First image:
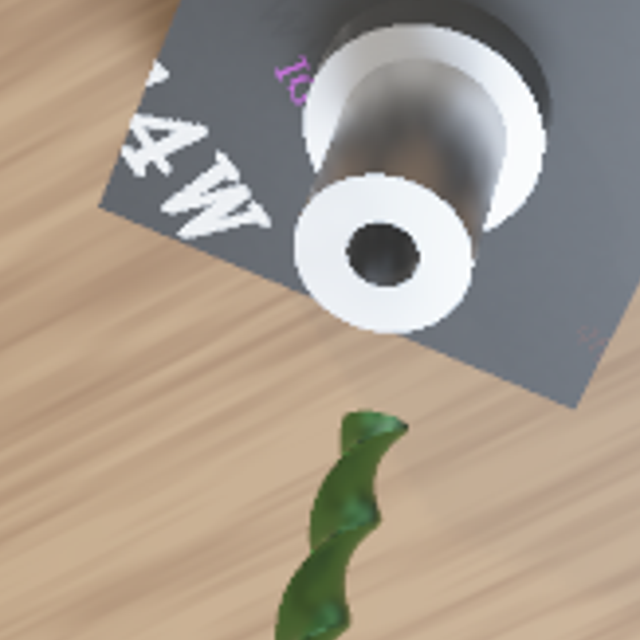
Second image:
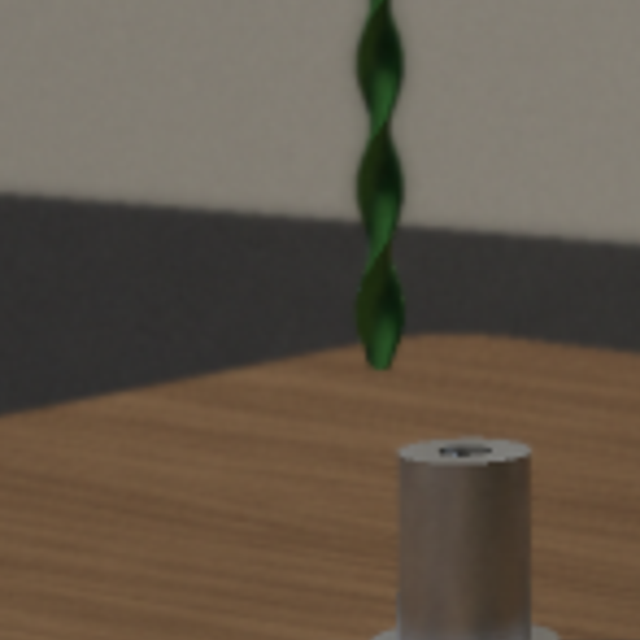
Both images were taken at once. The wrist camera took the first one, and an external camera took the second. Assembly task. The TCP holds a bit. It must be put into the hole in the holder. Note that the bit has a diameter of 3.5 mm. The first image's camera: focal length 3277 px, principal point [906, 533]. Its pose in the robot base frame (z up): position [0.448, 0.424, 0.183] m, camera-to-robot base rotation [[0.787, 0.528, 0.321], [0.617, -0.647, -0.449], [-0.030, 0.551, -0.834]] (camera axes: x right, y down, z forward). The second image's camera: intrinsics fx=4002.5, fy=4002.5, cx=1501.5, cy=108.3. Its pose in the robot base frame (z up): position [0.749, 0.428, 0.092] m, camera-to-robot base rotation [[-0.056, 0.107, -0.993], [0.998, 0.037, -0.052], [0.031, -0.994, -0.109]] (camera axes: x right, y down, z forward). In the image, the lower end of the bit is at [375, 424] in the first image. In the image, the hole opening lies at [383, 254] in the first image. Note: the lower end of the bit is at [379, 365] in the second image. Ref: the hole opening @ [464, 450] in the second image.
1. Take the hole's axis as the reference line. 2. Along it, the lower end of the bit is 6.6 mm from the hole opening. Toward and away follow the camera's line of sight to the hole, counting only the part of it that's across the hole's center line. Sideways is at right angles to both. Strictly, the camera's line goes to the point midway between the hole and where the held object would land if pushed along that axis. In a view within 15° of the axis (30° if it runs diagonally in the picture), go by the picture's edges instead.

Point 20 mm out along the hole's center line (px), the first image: [313, 460]
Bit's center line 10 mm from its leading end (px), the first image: [341, 532]
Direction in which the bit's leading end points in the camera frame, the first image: [0.03, -0.55, 0.83]
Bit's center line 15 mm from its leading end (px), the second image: [379, 153]
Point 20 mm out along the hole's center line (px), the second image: [465, 171]
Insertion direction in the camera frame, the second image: [-0.03, 0.99, 0.11]
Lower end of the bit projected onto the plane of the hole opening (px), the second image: [379, 458]
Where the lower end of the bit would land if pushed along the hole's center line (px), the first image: [396, 358]
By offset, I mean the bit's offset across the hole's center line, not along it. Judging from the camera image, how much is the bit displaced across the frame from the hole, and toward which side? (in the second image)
6 mm toward the left
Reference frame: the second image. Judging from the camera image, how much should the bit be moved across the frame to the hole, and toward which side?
6 mm toward the right
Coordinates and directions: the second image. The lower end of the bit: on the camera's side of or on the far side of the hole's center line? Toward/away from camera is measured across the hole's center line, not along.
Camera's side
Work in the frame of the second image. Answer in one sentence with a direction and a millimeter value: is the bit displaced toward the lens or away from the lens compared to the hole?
It is displaced 2 mm toward the lens.
